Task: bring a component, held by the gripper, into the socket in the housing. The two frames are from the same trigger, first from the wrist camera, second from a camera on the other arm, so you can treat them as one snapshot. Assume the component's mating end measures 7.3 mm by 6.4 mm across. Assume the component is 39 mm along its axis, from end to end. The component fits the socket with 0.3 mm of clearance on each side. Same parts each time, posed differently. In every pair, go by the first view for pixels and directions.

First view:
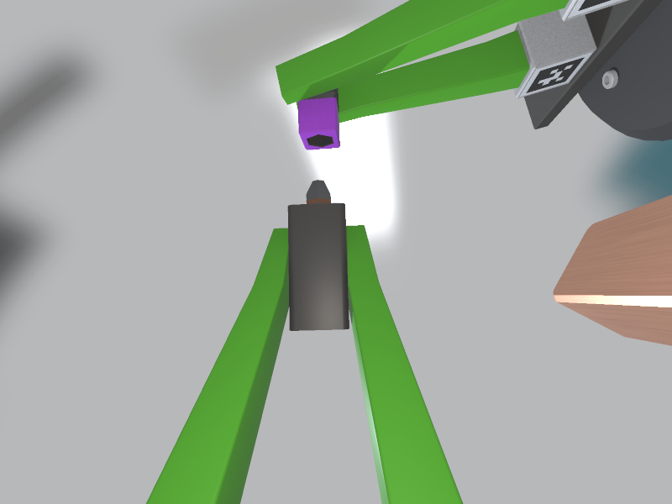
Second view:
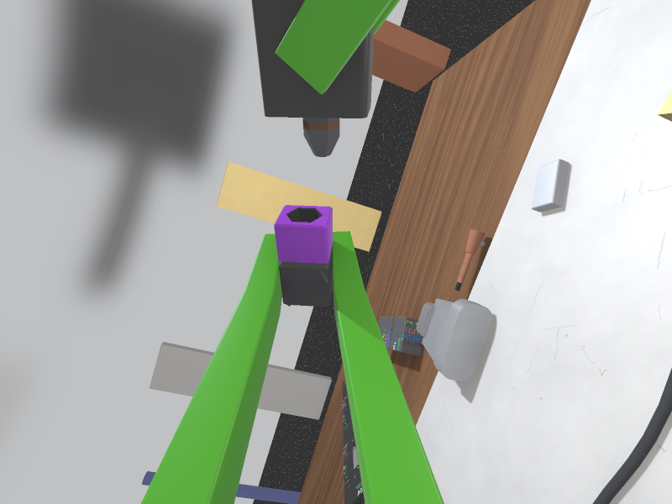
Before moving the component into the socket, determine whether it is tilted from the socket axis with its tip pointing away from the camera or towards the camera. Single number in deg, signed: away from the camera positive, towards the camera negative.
0
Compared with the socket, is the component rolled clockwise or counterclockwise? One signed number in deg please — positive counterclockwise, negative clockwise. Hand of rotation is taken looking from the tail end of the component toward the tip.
-3
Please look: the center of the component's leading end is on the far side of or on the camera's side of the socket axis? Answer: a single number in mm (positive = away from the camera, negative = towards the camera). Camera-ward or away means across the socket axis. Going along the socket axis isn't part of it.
-4.4
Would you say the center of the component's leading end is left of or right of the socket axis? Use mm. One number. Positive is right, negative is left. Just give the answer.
-0.9
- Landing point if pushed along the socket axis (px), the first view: (317, 134)

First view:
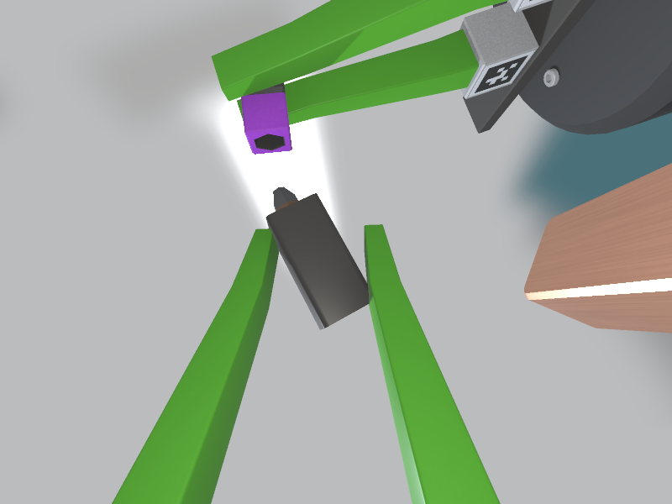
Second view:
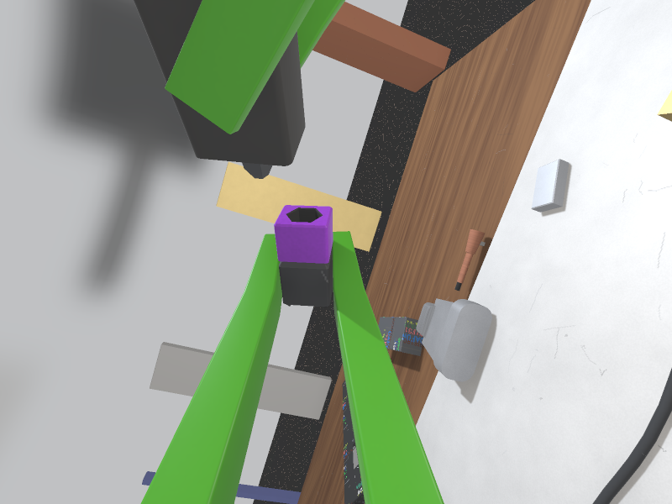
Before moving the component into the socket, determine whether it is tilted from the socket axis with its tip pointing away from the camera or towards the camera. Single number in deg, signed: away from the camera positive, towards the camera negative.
+3
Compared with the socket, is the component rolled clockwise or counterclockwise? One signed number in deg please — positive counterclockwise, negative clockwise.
-3
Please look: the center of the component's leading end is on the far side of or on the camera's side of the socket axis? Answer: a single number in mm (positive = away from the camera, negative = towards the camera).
+8.9
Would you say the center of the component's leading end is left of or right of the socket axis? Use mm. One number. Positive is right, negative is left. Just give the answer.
+0.7
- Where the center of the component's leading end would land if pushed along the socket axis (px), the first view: (274, 158)

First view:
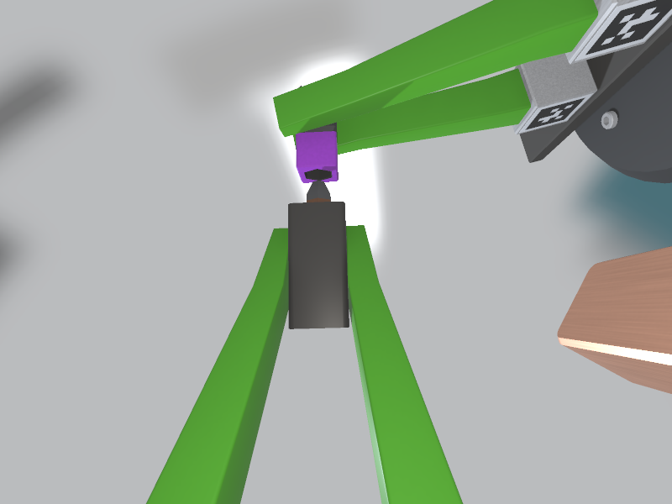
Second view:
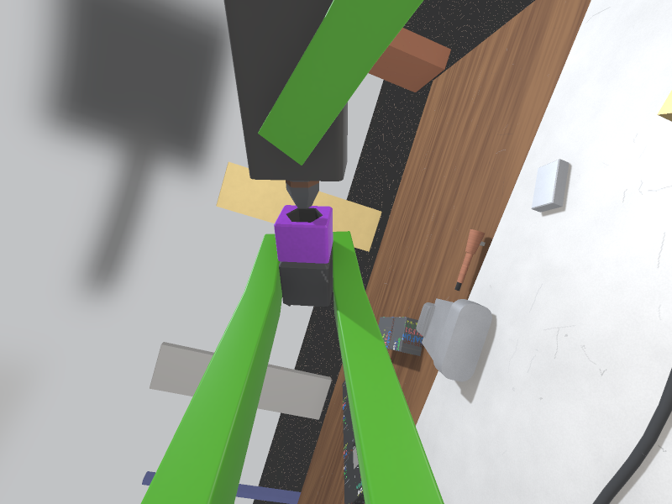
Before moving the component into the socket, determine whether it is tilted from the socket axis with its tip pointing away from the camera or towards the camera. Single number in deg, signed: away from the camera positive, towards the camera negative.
0
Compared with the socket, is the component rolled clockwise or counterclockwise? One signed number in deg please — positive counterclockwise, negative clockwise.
0
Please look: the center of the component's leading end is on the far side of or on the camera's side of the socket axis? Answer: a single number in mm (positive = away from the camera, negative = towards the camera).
0.0
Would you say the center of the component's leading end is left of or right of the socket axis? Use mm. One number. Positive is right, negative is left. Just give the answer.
0.0
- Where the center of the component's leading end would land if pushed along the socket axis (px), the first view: (318, 175)

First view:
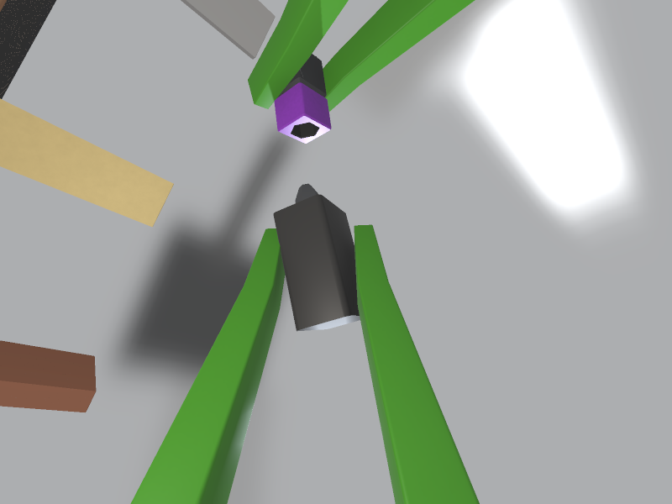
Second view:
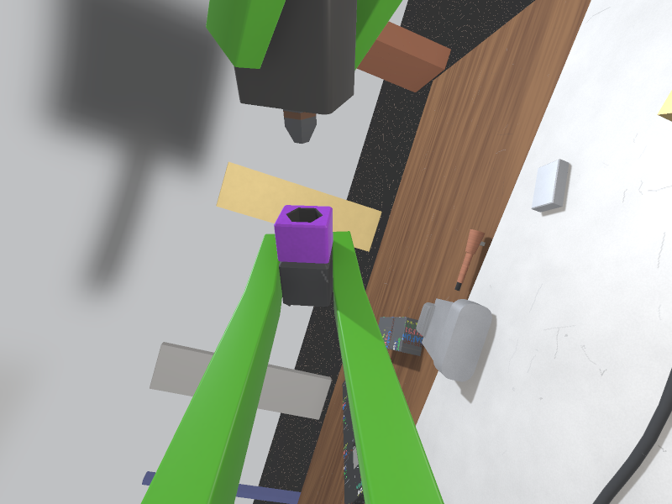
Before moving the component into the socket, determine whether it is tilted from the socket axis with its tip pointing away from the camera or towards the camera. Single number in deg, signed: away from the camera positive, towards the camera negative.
+6
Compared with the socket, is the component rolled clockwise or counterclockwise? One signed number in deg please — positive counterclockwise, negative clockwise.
-16
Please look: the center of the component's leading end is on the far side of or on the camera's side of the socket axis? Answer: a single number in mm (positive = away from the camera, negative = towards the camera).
+1.9
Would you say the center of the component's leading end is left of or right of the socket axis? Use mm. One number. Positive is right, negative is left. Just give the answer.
-2.0
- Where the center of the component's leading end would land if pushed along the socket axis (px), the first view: (298, 134)
